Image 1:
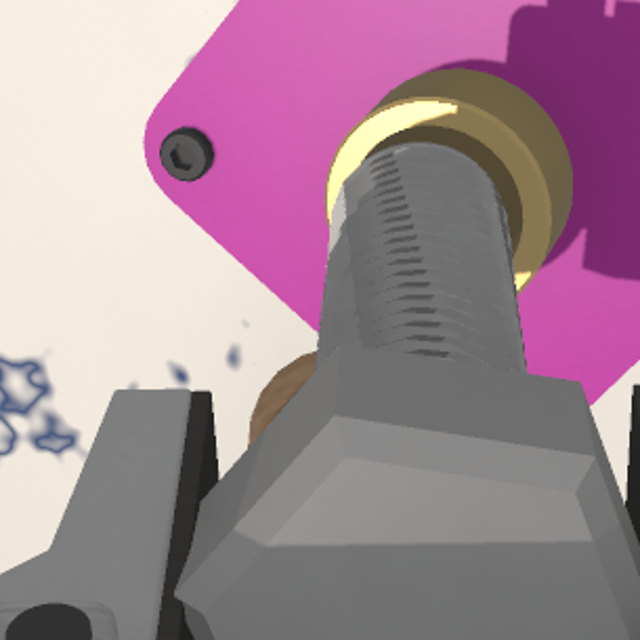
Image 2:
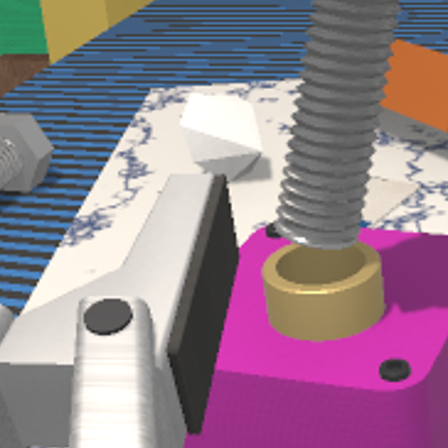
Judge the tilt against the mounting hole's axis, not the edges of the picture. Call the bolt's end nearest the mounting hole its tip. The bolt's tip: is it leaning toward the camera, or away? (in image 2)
toward

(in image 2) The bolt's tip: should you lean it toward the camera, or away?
away

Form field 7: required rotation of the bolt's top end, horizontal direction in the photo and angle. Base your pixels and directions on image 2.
Left, 15°

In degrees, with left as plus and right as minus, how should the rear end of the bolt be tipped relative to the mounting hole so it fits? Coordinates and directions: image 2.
+15°

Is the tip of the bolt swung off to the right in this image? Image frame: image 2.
No.

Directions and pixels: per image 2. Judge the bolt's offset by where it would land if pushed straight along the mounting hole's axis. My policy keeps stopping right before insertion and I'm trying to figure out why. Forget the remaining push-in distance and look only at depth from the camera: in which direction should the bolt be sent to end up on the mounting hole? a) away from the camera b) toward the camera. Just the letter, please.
b

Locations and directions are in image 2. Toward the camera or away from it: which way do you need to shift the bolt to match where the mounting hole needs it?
Toward

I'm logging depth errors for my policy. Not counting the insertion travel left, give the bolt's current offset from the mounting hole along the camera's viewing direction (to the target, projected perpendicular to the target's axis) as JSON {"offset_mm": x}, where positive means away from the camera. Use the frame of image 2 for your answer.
{"offset_mm": 0.9}
